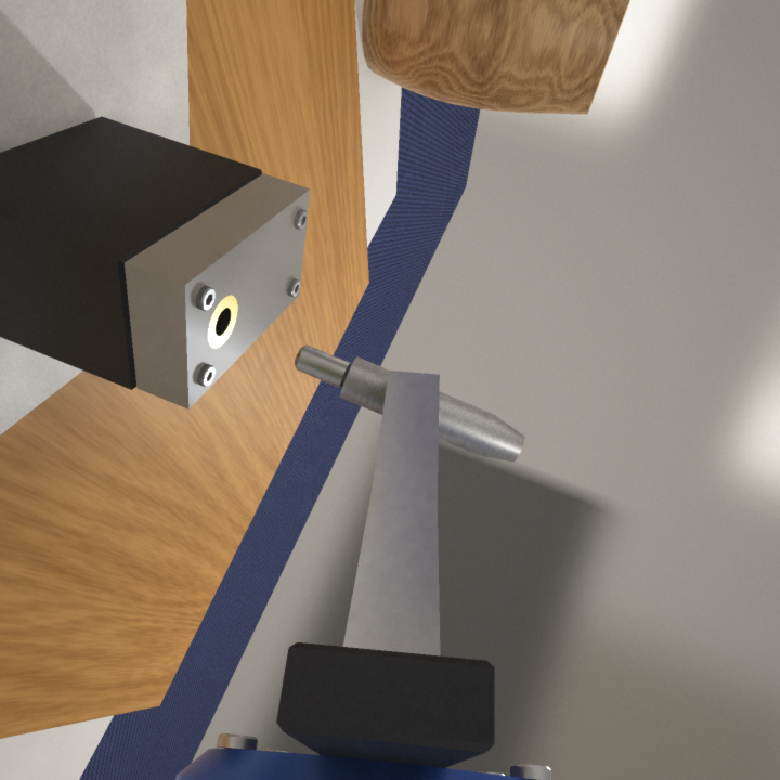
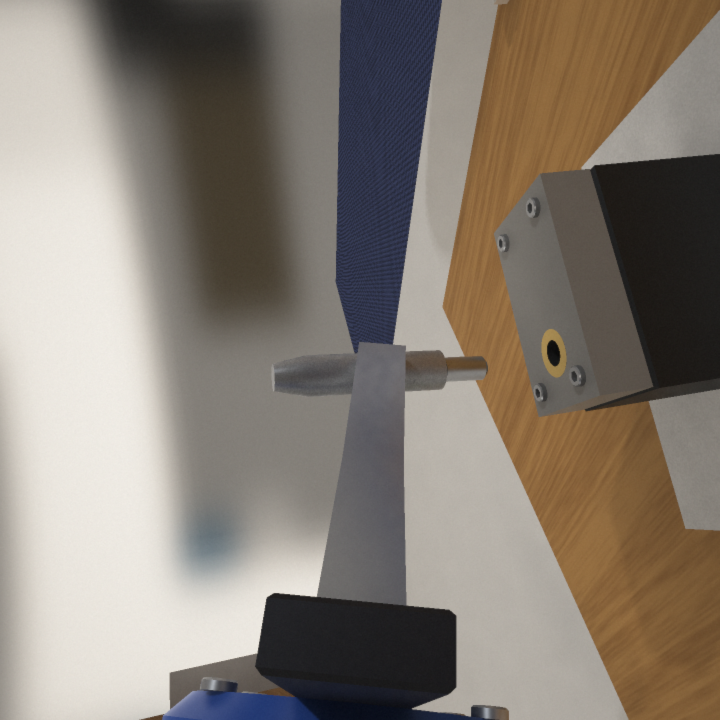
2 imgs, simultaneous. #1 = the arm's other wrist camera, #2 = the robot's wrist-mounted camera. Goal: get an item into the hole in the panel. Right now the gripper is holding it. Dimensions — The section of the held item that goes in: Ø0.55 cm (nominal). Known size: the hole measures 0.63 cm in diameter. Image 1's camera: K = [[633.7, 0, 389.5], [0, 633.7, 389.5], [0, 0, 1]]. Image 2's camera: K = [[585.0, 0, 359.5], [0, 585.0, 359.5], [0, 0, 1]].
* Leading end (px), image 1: (298, 355)
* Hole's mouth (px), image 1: (223, 321)
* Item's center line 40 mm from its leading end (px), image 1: (481, 433)
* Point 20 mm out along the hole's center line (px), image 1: (311, 355)
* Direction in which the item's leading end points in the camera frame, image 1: [-0.92, -0.39, 0.02]
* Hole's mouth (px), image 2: (553, 353)
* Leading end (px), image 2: (484, 367)
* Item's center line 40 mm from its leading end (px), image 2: (310, 375)
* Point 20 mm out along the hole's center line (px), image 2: (472, 365)
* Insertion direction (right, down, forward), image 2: [0.98, -0.14, 0.16]
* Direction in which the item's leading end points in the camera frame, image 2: [0.97, -0.04, 0.25]
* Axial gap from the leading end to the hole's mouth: 18 mm
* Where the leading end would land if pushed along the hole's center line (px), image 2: (555, 357)
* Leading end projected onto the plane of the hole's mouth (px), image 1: (220, 326)
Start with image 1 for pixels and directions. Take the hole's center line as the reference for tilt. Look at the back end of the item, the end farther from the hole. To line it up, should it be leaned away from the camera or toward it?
Toward it
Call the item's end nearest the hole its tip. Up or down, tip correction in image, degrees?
Down 2.2°
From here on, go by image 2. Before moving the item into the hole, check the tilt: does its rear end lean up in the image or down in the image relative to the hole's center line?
Up
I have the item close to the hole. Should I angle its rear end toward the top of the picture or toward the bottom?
Bottom
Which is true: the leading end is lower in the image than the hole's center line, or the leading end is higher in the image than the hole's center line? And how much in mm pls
Lower, 1 mm
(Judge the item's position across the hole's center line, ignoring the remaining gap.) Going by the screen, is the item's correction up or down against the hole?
The correction is up on the screen.
